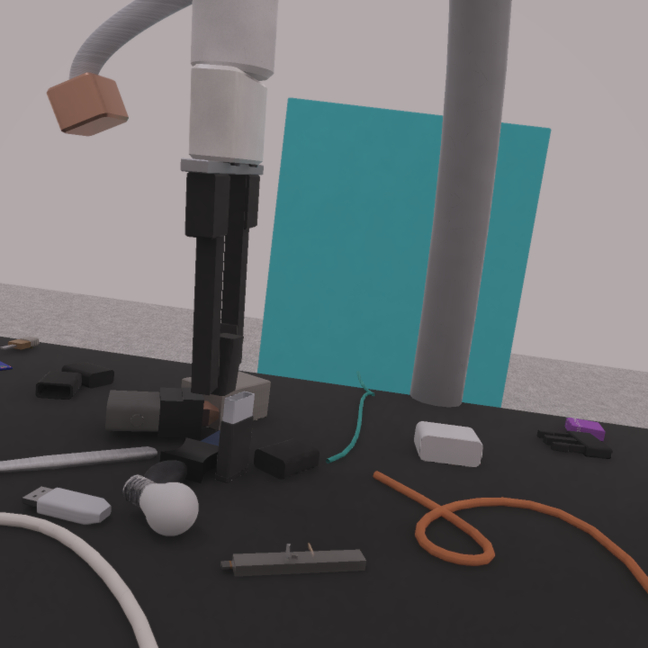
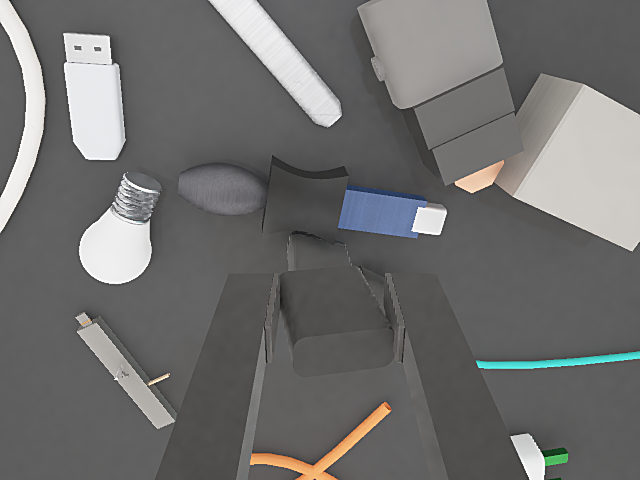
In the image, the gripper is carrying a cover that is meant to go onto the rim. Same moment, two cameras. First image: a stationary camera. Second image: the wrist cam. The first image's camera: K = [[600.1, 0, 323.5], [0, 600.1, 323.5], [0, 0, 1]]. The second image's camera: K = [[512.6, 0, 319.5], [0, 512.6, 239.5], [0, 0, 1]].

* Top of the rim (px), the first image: (240, 396)
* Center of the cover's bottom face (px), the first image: (220, 391)
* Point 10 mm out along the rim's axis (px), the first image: (241, 379)
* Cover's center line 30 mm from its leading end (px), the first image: (228, 341)
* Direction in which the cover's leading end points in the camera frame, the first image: [-0.17, 0.98, 0.06]
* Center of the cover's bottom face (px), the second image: (319, 285)
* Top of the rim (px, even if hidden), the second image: (329, 312)
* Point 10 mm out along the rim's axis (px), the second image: (333, 330)
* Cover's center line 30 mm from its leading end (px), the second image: (342, 345)
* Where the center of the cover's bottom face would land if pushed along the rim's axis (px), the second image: (319, 282)
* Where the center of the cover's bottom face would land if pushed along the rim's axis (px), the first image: (219, 394)
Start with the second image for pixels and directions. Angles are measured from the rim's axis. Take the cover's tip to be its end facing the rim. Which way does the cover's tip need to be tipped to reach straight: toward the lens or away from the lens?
Away from the lens, by 2°.
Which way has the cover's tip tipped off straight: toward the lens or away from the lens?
Toward the lens, by 2°.
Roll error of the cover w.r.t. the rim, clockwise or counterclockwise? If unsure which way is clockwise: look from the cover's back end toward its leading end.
Counterclockwise
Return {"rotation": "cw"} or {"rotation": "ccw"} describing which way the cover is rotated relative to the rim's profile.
{"rotation": "ccw"}
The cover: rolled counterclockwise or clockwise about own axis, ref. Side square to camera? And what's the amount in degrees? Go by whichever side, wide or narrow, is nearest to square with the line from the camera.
Clockwise, 18°
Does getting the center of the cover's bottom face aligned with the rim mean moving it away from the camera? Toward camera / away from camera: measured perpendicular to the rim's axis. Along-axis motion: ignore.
Yes
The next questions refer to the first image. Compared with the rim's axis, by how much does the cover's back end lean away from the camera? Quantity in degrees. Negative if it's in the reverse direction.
5
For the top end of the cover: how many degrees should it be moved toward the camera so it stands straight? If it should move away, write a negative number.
+5°
